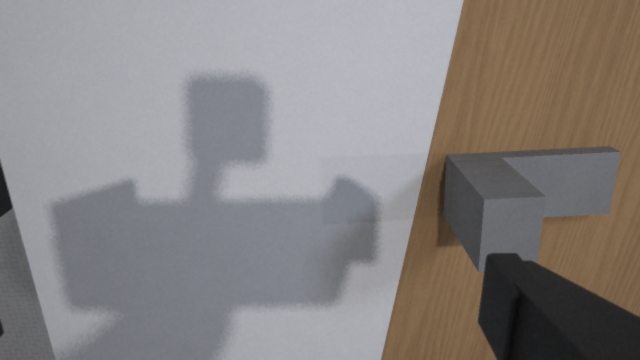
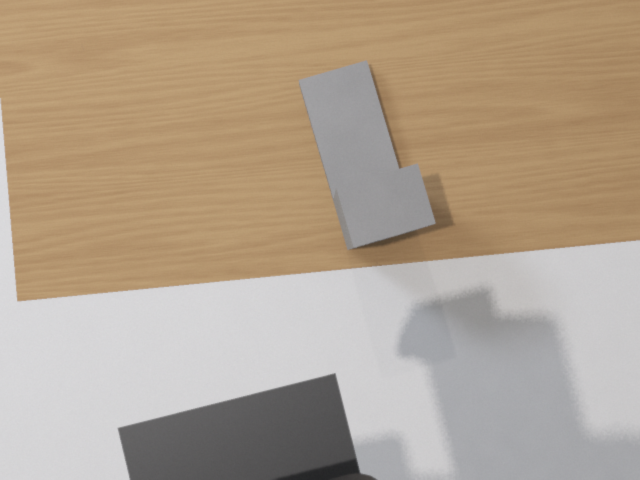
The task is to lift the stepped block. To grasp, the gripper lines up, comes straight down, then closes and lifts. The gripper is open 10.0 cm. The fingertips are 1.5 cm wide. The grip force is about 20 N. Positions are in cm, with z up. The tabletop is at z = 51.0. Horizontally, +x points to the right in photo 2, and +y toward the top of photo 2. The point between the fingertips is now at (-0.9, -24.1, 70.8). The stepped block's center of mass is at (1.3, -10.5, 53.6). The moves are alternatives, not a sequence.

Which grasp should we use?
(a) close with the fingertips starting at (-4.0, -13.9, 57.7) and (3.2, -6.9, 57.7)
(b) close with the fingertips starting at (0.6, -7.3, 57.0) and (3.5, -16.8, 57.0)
(b)

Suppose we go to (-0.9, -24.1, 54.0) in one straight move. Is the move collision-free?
Yes.

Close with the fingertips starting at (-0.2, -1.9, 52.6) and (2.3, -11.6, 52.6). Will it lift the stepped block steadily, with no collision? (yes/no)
no

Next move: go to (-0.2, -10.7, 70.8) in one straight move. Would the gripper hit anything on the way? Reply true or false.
false

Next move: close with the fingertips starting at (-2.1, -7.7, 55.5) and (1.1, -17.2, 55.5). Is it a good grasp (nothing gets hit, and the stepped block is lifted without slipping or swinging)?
Yes.

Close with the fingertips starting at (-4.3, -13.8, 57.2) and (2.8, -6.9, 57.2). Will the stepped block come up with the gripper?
No.
